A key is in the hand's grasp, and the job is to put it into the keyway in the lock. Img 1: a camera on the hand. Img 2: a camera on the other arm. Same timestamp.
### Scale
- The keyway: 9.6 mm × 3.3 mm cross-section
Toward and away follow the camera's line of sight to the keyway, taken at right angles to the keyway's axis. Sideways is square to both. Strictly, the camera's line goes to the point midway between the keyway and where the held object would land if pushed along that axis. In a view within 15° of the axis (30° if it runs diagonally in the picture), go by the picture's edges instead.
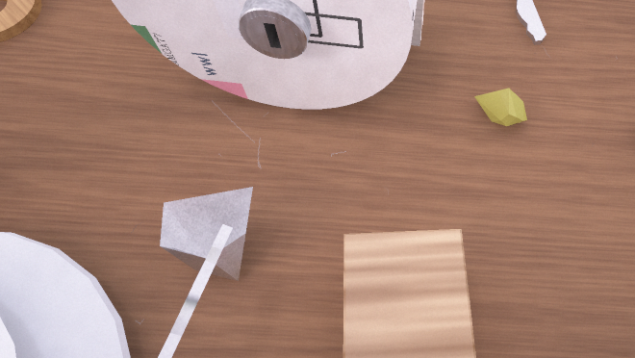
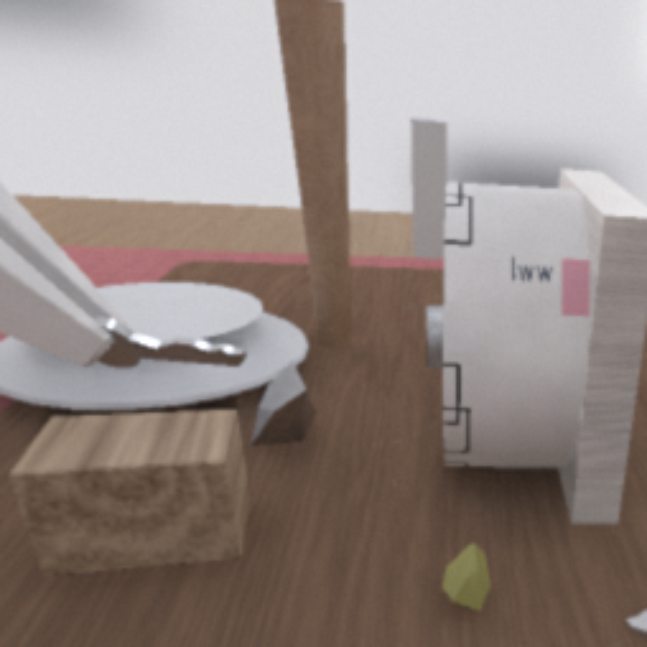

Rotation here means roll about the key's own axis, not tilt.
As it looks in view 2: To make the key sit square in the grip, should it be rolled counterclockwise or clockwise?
Clockwise

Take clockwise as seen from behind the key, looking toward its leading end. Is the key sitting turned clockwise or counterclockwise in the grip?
Clockwise

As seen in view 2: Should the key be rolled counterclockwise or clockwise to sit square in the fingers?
Clockwise

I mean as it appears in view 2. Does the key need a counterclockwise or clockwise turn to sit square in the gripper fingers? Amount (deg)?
Clockwise, 24 degrees
